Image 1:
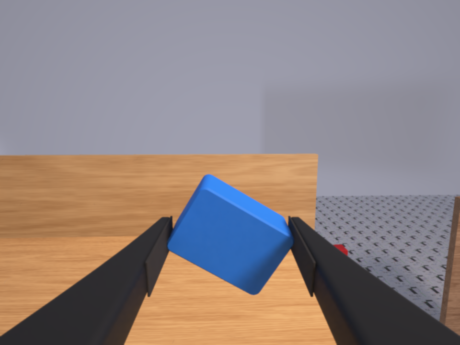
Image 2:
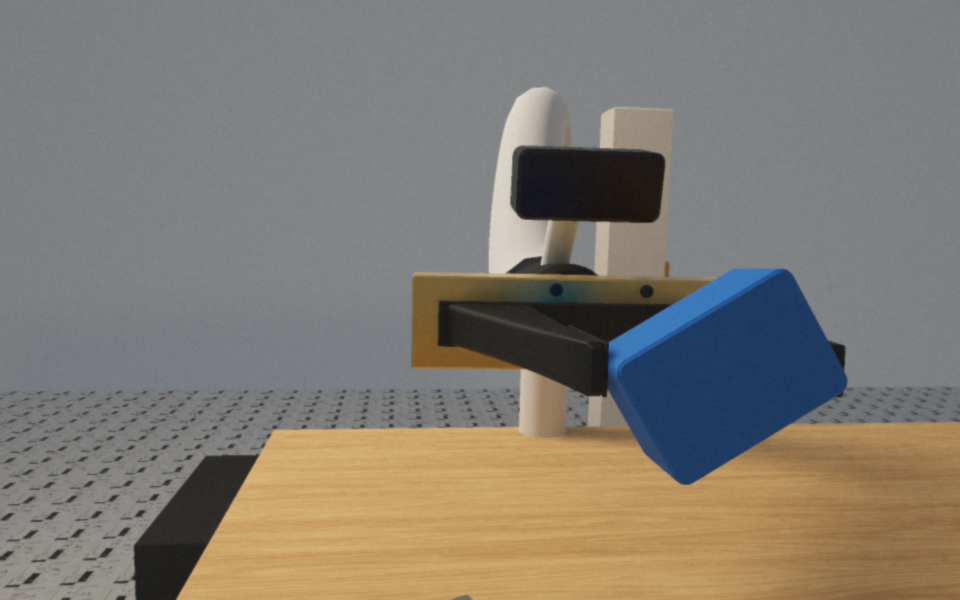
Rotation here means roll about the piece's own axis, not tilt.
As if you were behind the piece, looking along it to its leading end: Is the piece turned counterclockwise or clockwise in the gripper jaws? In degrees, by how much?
31 degrees clockwise
